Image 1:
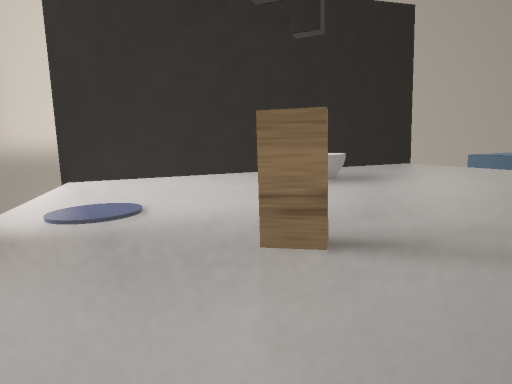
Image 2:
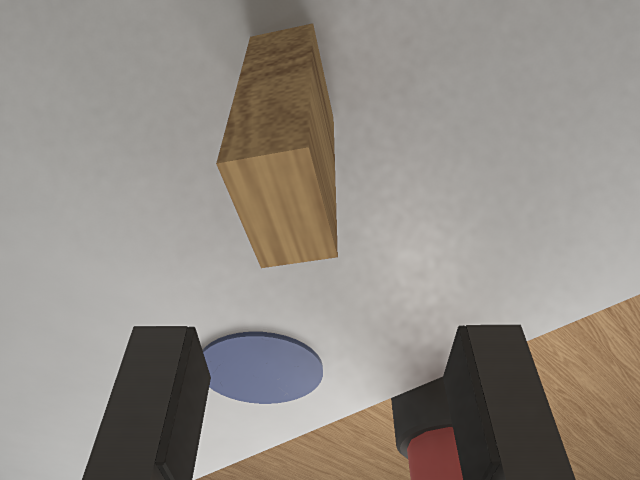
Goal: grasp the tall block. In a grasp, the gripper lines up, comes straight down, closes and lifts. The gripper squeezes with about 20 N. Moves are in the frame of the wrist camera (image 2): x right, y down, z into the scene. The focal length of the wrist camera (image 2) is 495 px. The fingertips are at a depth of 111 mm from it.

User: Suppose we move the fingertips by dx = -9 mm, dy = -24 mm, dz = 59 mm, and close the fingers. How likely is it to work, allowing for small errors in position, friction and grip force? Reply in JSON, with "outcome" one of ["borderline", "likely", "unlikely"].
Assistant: {"outcome": "likely"}
